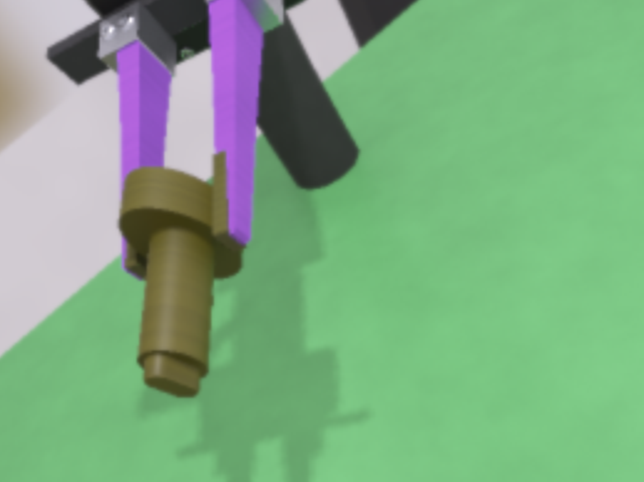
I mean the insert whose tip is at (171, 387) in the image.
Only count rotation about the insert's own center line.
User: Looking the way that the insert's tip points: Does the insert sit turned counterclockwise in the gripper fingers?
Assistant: No
